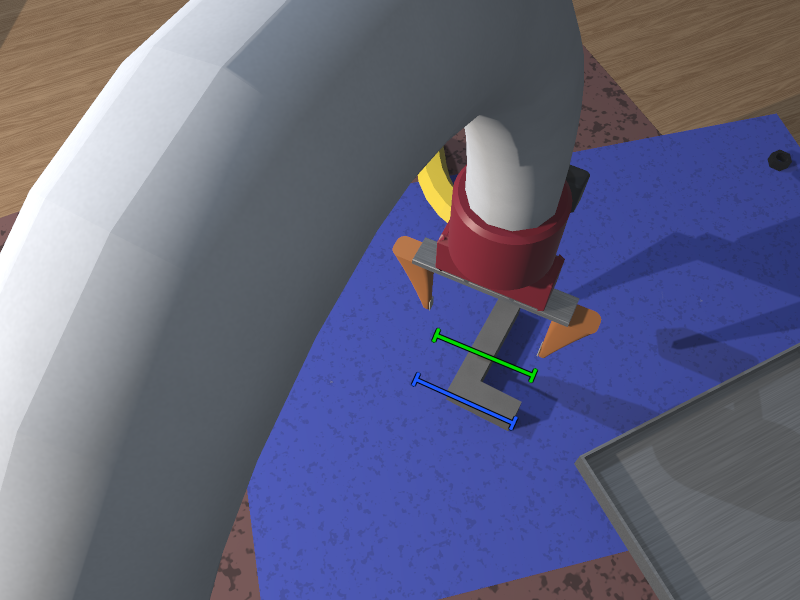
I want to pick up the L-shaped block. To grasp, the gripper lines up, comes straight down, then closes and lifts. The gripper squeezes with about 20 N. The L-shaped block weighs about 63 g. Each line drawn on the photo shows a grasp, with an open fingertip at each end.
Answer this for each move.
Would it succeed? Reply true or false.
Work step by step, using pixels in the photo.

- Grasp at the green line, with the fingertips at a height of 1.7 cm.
Open fingertips: [436, 335] and [533, 375]
Way in: clear.
The fingers overlap it by 0.5 cm from their tips.
Width at the pads: 2.1 cm
Once gripped, the pads press on it head-on.
Weight: about 63 g
Center of mass: [487, 364], 0.9 cm horizontally from the middle of where it's gripped
The pads can hold that.
Answer: true
